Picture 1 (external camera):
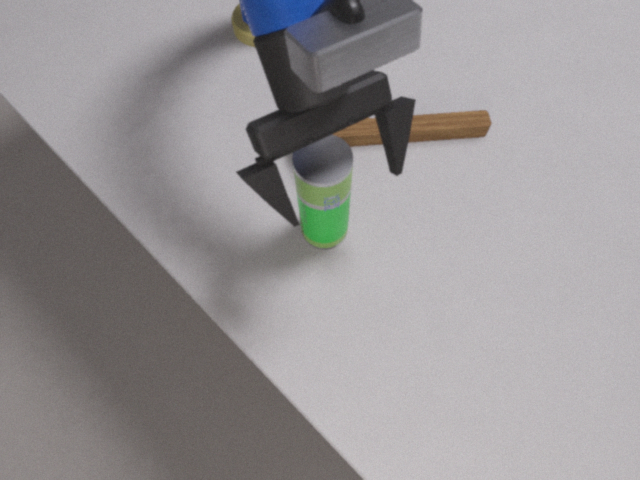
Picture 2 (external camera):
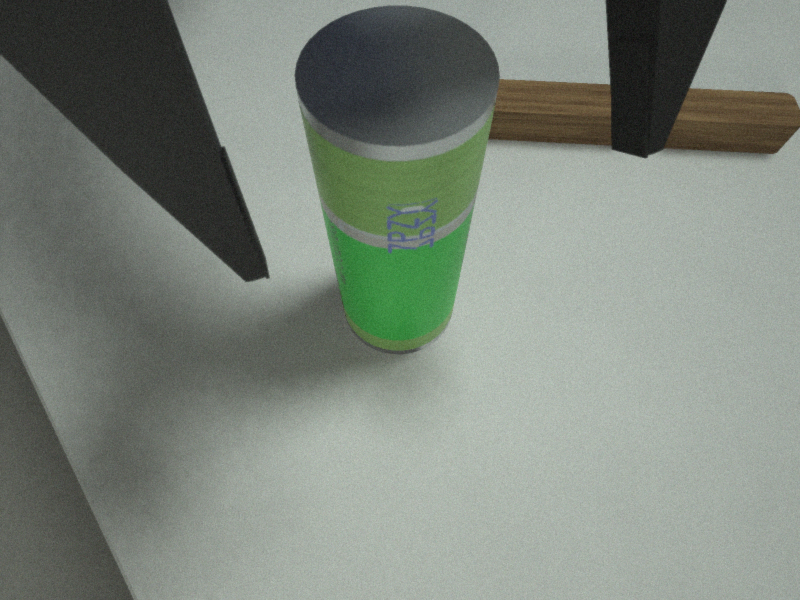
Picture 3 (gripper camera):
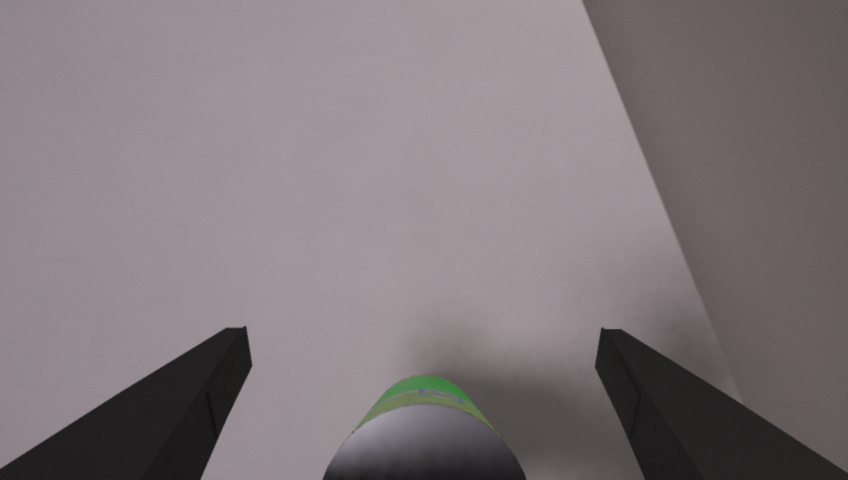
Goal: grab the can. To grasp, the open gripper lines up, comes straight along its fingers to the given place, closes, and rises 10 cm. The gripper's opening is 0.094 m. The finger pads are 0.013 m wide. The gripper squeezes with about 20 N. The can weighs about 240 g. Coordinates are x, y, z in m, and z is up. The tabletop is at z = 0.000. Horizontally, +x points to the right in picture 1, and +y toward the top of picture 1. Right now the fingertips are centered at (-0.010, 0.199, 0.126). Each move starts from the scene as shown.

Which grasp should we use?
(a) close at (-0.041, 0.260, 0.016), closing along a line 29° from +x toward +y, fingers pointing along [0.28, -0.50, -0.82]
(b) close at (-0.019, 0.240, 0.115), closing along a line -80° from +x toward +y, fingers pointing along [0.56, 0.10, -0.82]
(b)

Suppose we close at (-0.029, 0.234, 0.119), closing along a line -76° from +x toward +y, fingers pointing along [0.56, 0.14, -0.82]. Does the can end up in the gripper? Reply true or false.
true

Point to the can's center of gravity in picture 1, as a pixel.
(323, 198)

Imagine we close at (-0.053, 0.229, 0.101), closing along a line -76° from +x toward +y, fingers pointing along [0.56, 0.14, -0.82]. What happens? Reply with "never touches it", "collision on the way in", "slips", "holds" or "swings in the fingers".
slips

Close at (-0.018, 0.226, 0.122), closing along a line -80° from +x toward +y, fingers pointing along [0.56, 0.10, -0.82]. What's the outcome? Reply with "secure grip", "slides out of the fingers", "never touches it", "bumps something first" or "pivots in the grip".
secure grip

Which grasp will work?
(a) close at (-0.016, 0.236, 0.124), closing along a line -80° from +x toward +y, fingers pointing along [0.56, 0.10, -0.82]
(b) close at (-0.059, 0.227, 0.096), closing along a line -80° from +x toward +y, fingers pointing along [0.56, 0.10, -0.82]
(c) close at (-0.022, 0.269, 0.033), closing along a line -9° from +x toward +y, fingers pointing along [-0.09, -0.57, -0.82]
(a)
